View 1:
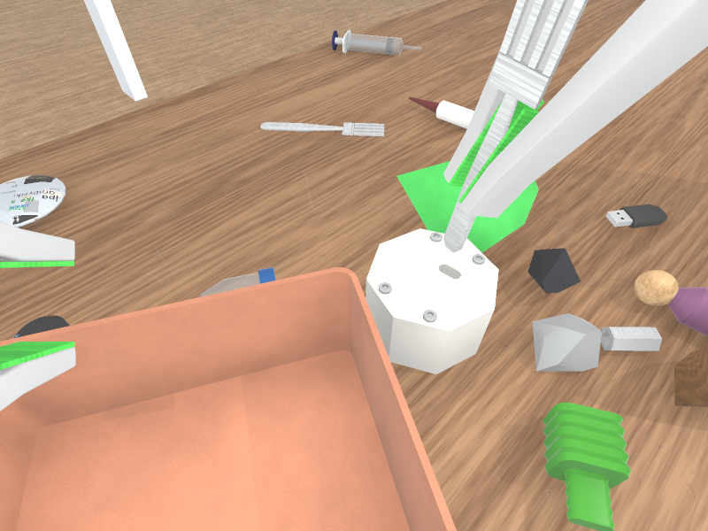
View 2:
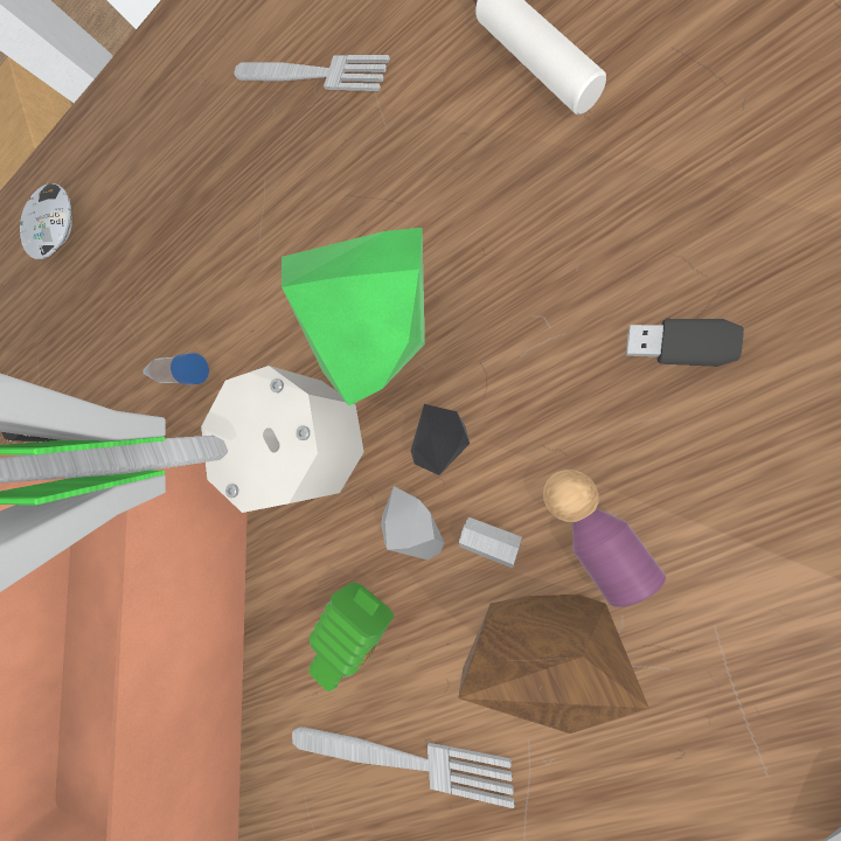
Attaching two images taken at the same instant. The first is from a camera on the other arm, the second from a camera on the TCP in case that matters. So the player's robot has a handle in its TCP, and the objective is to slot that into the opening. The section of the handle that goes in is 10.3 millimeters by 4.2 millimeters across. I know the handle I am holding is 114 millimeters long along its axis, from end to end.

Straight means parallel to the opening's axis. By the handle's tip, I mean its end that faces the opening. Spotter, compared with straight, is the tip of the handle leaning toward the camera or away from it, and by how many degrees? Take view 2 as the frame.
Away from the camera, 4°

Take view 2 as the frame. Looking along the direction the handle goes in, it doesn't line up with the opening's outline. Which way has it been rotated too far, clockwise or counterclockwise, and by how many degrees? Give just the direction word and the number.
clockwise 10

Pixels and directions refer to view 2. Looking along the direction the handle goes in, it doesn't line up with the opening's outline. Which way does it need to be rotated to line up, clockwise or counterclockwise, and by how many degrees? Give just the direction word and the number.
counterclockwise 10

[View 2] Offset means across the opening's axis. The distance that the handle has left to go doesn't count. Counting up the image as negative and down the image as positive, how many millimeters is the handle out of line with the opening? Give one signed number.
+3 mm

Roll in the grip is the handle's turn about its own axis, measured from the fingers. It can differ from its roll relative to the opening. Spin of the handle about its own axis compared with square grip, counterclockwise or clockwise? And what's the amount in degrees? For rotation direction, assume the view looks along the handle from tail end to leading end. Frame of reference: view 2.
counterclockwise, 26 deg

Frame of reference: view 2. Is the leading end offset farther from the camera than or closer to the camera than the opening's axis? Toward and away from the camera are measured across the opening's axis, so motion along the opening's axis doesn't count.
farther

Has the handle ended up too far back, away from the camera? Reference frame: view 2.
Yes

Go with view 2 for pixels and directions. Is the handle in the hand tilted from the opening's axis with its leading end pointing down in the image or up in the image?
up
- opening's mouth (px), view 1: x=449, y=271
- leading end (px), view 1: x=450, y=248
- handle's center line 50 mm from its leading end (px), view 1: x=486, y=160
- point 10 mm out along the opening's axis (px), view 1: x=453, y=258
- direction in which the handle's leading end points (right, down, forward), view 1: [-0.08, 0.62, 0.78]
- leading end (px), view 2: x=223, y=446
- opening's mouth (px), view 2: x=271, y=440
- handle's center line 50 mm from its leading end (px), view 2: x=82, y=461
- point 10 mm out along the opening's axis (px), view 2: x=254, y=439
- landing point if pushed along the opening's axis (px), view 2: x=262, y=446
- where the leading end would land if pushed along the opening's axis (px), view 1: x=443, y=277

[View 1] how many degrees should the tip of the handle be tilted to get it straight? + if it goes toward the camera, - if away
+2°

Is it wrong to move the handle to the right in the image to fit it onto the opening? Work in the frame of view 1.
No
